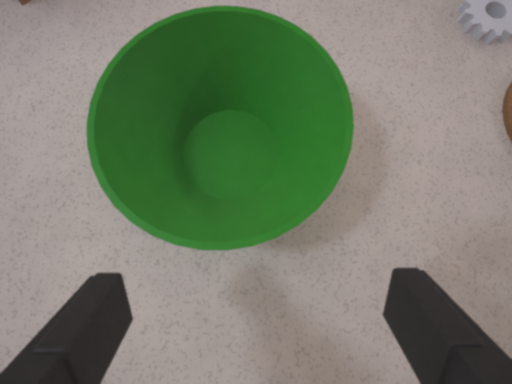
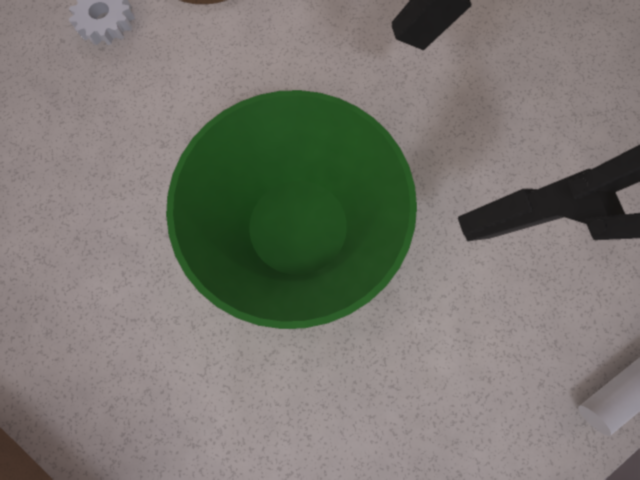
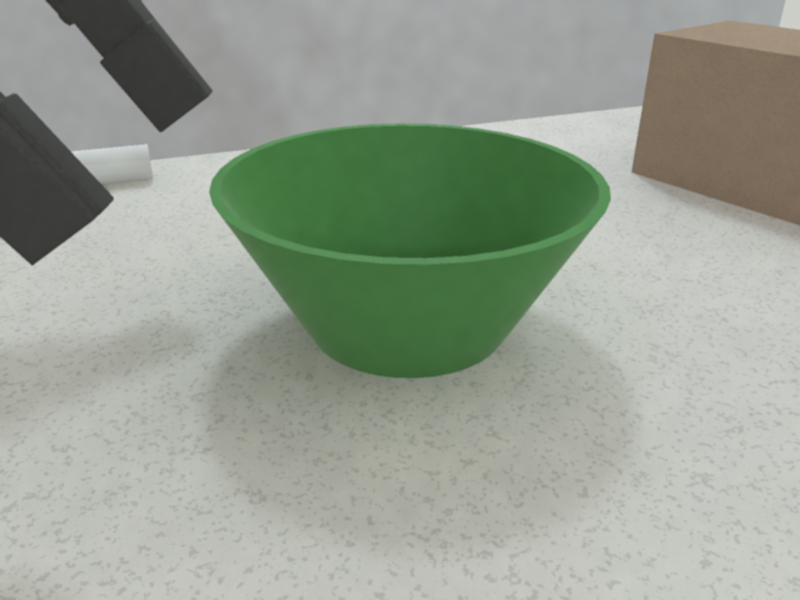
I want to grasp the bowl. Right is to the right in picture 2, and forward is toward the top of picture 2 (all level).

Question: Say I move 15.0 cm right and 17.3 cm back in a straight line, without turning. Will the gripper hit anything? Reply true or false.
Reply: false
